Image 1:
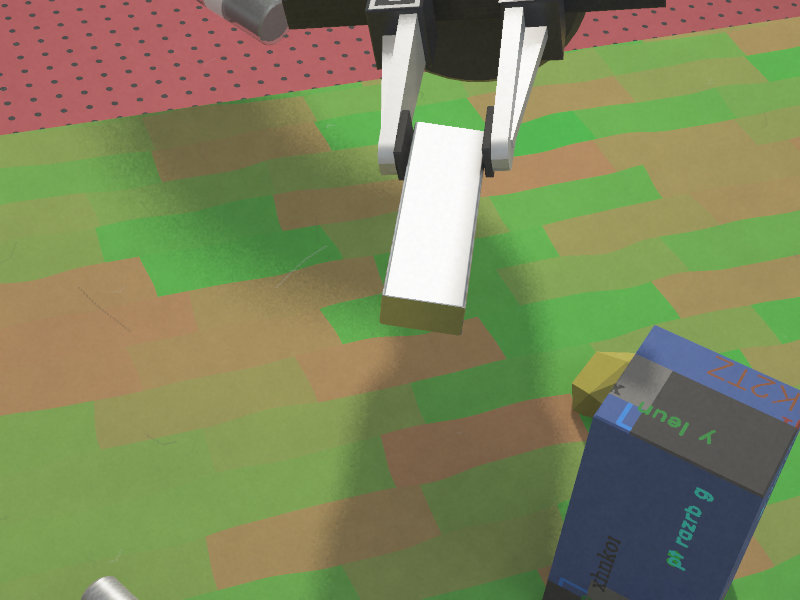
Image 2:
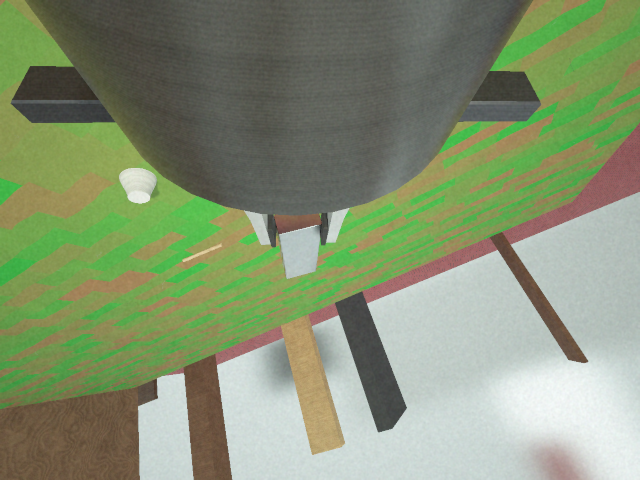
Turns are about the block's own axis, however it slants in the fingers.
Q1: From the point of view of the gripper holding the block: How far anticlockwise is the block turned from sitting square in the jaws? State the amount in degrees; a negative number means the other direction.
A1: +14
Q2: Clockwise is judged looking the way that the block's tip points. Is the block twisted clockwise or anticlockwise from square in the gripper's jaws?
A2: Anticlockwise
